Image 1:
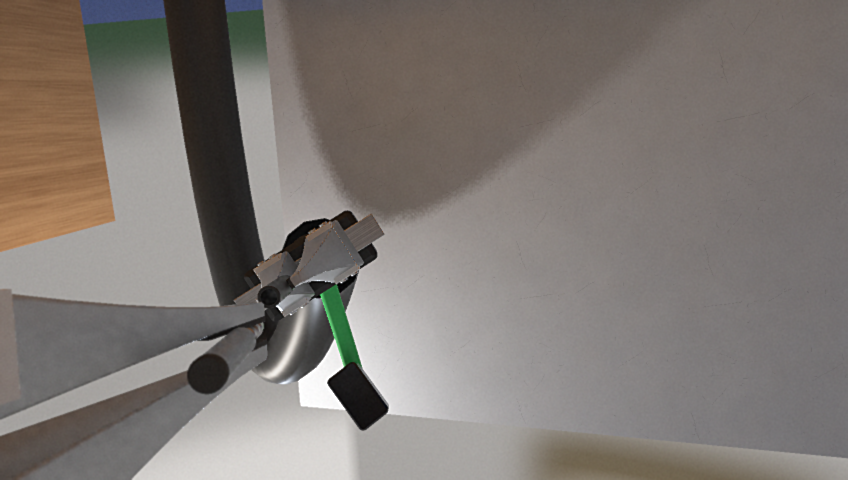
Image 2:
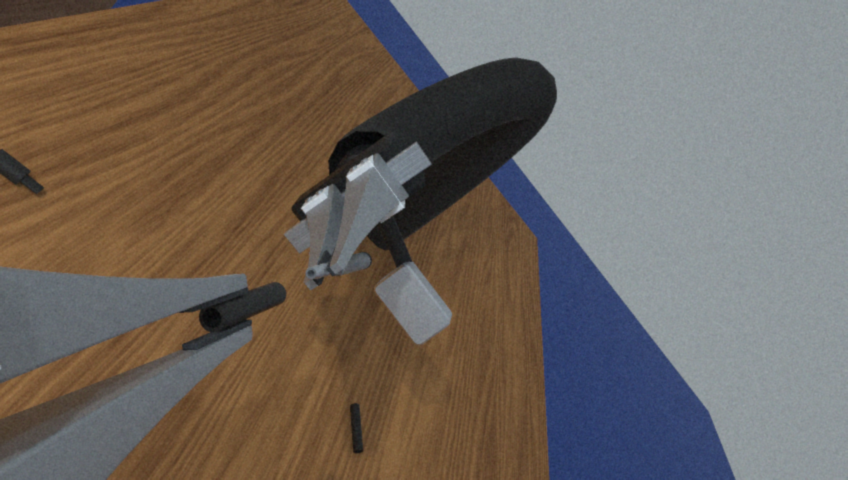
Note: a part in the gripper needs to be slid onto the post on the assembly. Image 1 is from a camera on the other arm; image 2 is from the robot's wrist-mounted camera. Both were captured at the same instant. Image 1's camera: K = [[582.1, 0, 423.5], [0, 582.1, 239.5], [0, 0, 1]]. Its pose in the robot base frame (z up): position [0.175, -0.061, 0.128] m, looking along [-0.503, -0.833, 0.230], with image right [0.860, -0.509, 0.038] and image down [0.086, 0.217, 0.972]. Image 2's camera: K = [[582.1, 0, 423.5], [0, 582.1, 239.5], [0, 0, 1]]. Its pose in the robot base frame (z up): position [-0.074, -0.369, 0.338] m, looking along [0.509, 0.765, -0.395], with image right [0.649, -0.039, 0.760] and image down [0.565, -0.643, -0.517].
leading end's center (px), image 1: (268, 297)
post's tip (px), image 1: (257, 326)
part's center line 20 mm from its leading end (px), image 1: (277, 290)
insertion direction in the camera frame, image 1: [0.12, 0.01, -0.99]
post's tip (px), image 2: (310, 273)
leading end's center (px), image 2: (275, 293)
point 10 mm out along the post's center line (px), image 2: (300, 275)
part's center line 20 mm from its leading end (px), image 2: (249, 303)
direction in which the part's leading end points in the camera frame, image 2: [0.20, -0.08, 0.98]
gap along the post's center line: 20.4 mm
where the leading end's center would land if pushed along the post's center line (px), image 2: (298, 287)
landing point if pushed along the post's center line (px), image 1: (260, 303)

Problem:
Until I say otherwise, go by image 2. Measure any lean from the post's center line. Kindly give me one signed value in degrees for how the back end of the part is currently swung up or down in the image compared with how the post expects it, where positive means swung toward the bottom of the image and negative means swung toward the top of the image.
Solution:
+2°

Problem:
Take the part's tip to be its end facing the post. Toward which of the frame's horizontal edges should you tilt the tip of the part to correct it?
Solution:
Toward the bottom edge

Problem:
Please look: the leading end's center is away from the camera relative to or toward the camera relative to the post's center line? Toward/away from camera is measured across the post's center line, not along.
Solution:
away

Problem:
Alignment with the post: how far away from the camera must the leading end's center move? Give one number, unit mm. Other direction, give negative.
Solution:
-6.9
